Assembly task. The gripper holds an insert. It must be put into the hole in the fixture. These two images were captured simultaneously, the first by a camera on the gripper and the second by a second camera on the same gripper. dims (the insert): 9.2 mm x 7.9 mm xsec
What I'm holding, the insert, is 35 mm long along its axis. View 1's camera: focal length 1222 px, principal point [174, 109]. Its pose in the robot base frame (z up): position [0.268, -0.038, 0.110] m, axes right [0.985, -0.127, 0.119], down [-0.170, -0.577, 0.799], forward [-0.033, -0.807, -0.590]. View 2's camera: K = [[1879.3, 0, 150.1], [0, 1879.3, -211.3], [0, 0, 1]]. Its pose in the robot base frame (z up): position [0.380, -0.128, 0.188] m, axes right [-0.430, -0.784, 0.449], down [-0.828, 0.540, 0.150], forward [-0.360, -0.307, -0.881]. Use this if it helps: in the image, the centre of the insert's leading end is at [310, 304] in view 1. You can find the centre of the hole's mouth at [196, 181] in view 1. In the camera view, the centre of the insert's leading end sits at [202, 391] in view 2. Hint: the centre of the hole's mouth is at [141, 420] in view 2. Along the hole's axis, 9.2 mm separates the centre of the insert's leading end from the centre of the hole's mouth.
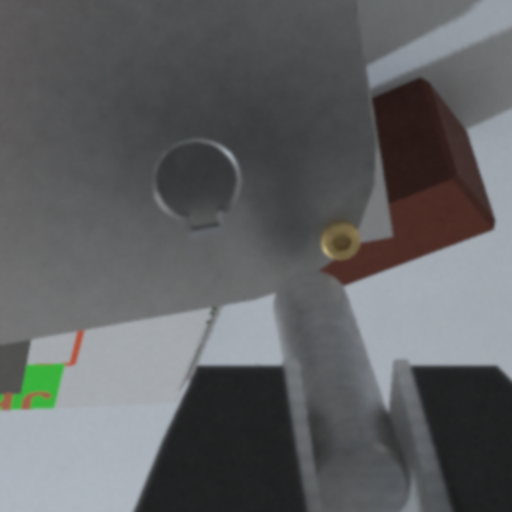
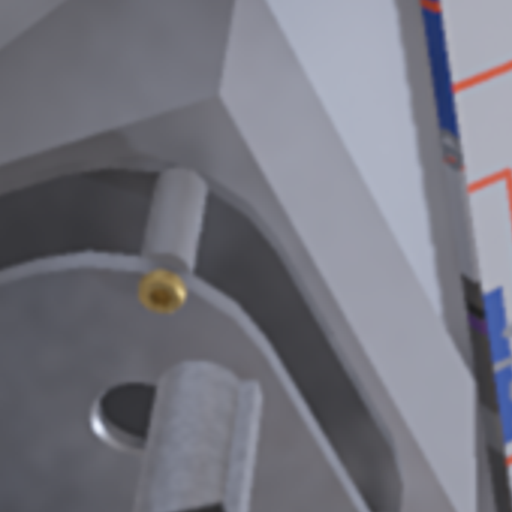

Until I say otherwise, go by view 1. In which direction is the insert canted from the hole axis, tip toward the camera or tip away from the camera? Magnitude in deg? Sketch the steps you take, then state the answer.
If it were straight, the insert would be seen about 25° from end-on
It's seen about 24° from end-on
Its rear end leans 25 - 24 = 1° toward the camera, so its tip points away from the camera
So: Away, 1°
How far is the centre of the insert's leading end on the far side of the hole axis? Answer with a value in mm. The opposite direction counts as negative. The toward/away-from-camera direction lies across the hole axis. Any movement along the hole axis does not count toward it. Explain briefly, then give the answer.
View 1: tip at [310, 304], hole at [196, 181]
View 2: tip at [202, 391], hole at [141, 420]
Let g be the gap along the axis, d the offset away from view 1's camera, and s the offset to the right in view 1
s ≈ 9.8 mm
In view 1 it looks 13.4 mm out along the axis: 0.32 g + 0.94 d - 0.11 s = 13.4
In view 2 it looks -3.4 mm out along the axis: 0.73 g - 0.38 d - 0.57 s = -3.4
Solving: g = 9.4 mm, d = 12.2 mm
So: +12.2
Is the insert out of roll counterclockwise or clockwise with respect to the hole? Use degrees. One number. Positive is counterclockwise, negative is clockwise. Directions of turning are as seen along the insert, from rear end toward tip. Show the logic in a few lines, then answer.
Across its tip, its midline runs from [272, 304] to [348, 304]
Matched to the hole, that would run from [273, 311] to [347, 298]
So it's rolled about 11° clockwise
So: -11
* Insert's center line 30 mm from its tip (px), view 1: [351, 456]
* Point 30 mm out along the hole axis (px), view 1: [202, 294]
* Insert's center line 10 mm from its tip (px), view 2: [187, 480]
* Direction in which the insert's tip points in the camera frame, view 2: [0.15, -0.47, 0.87]
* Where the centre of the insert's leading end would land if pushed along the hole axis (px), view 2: [213, 316]
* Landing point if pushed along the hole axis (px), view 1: [301, 270]
